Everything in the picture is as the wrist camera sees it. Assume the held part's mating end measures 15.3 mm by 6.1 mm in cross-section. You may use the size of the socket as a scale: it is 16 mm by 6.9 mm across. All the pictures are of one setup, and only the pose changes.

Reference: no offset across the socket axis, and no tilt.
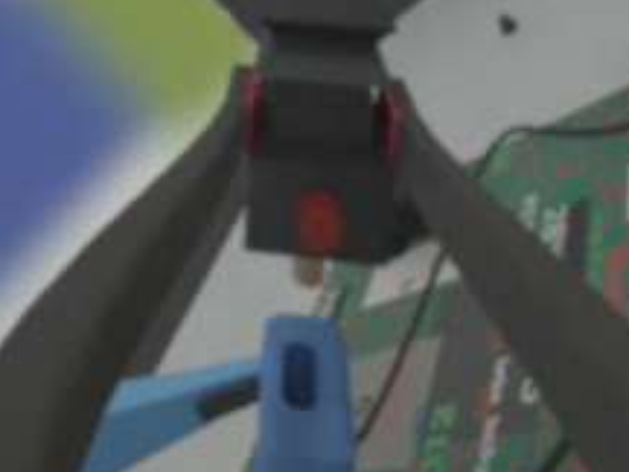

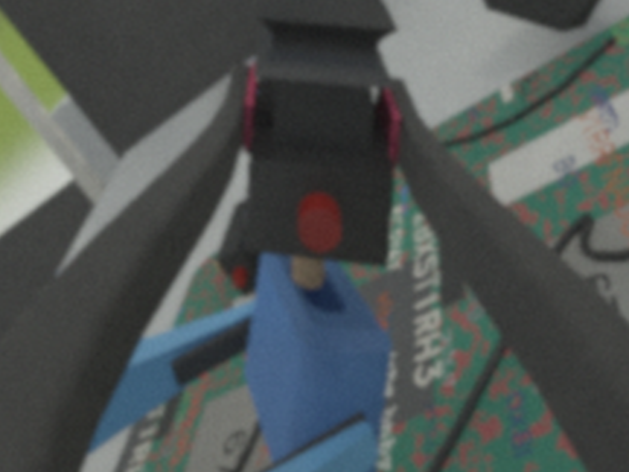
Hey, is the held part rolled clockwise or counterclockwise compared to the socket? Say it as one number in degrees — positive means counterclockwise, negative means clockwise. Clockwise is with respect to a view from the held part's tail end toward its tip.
-16
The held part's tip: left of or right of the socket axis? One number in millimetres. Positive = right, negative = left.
-2.9
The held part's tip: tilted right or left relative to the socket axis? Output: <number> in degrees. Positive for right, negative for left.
+4
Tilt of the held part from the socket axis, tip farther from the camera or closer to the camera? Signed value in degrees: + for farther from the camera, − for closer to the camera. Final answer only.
+10

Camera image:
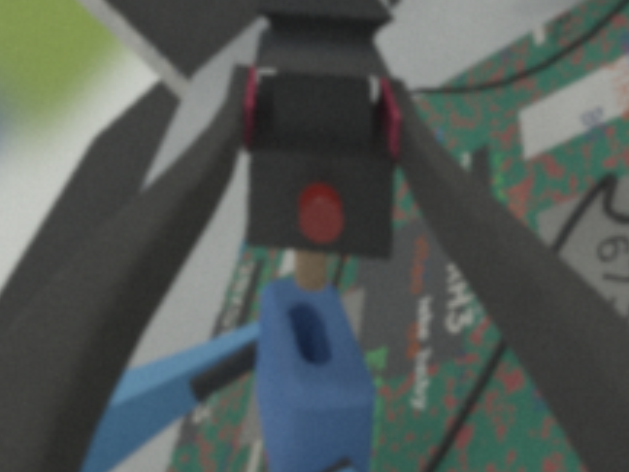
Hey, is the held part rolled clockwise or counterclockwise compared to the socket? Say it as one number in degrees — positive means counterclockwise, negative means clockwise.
-13
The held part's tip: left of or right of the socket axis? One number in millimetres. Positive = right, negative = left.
-0.8
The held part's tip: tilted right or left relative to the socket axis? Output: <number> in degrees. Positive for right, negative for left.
+1
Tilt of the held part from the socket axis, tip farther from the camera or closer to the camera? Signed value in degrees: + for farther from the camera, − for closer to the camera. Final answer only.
-4

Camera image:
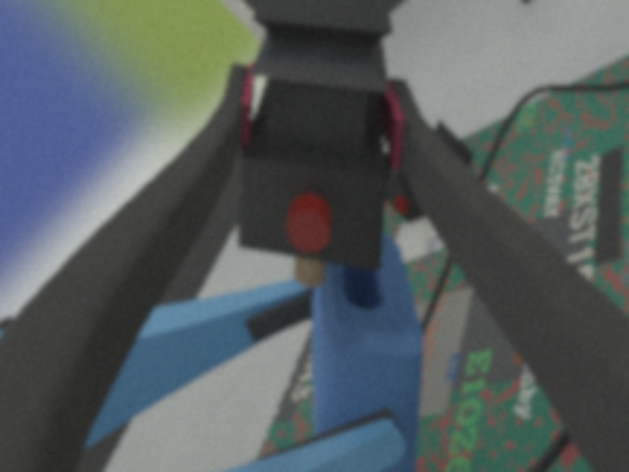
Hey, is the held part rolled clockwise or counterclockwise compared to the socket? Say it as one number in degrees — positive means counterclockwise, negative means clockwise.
-5
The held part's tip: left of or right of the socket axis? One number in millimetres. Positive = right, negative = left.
-10.0
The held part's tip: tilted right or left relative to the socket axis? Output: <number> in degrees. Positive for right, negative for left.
0
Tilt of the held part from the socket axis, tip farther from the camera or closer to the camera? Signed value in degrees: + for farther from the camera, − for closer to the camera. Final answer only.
+1

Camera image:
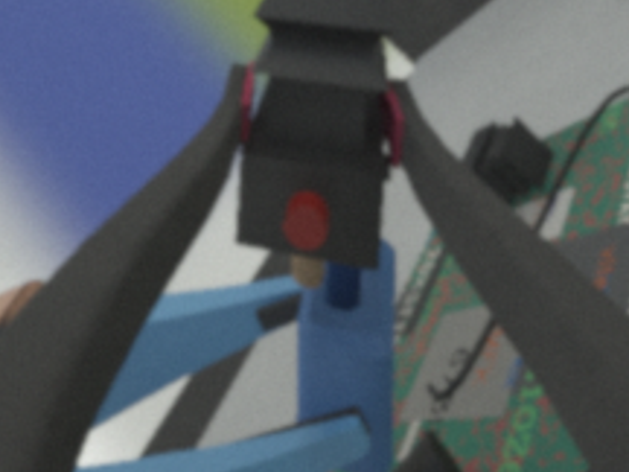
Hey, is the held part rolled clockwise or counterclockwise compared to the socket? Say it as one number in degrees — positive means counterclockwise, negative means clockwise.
+3
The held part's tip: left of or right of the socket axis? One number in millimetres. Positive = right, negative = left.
-6.9
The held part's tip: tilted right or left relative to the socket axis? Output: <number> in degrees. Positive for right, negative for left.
-3
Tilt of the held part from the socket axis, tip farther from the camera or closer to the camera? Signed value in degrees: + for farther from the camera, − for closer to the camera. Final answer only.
-2

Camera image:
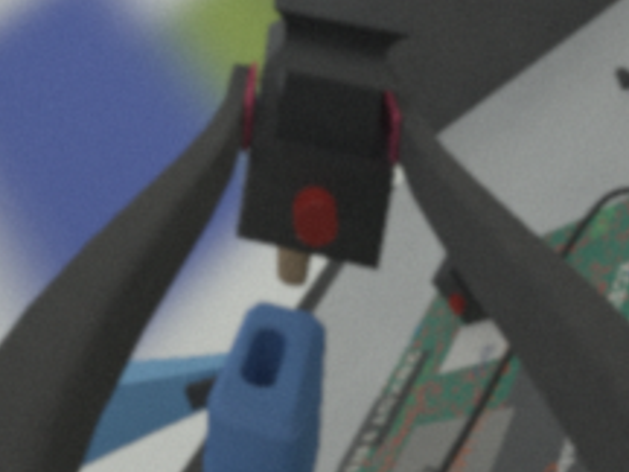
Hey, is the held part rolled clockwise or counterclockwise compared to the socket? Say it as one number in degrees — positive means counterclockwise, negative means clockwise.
+12
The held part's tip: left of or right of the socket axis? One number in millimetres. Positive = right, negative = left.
+4.0
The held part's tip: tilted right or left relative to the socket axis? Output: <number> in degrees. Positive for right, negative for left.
-6
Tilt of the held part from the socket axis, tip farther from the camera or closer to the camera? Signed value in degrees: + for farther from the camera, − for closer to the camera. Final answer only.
+2

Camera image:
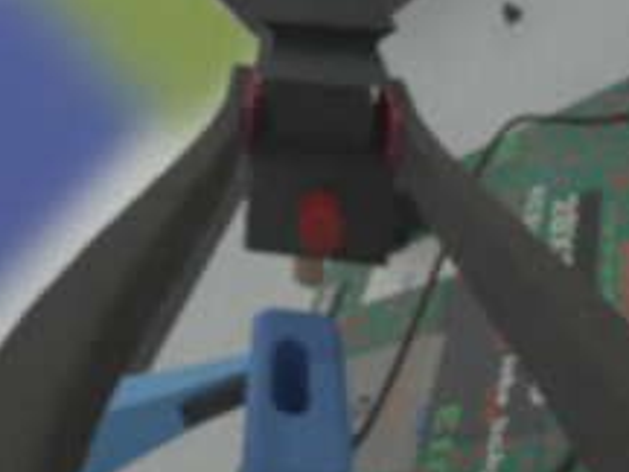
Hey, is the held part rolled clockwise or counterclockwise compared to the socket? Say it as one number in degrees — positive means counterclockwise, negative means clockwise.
0
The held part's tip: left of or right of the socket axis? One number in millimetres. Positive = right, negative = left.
+1.6
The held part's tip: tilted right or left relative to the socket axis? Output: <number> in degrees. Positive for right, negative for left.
0
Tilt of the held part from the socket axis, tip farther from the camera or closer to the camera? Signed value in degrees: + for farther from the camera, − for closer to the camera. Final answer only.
0

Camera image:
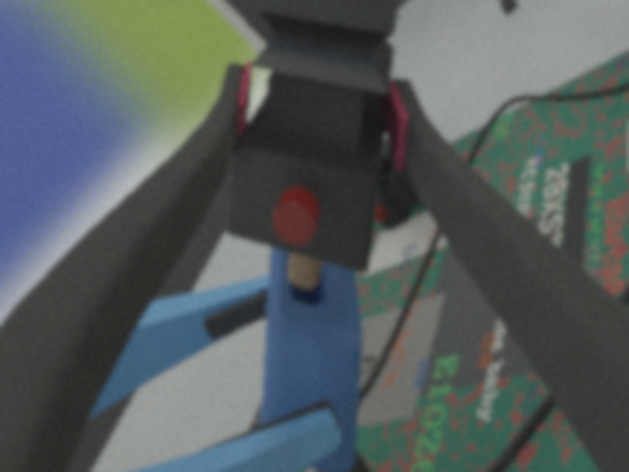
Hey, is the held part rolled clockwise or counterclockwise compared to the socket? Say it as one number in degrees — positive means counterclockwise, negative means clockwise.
-11
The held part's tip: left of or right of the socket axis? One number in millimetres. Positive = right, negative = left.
-0.2
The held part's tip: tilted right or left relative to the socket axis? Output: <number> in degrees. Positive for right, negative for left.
-2
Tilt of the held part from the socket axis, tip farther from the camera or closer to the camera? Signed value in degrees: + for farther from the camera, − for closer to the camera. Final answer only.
0
